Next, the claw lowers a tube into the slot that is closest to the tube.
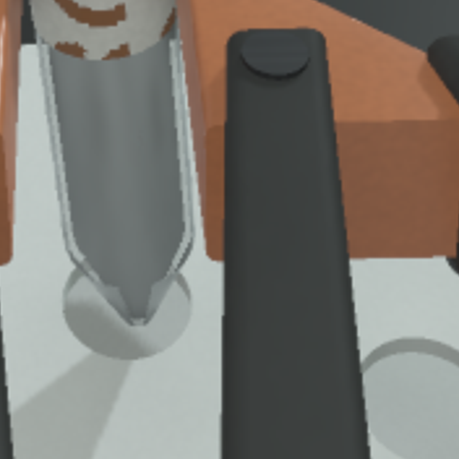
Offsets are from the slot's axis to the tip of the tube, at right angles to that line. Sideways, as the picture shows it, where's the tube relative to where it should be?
Too far right
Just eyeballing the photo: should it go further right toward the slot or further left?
It should go further left.
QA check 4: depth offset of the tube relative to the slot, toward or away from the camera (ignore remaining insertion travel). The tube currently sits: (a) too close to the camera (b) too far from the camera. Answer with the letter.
a
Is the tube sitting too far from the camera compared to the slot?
No
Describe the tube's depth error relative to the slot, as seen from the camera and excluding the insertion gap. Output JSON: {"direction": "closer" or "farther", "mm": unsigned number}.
{"direction": "closer", "mm": 3.0}
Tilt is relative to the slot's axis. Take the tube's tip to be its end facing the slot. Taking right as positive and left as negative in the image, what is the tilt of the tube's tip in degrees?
3.2°
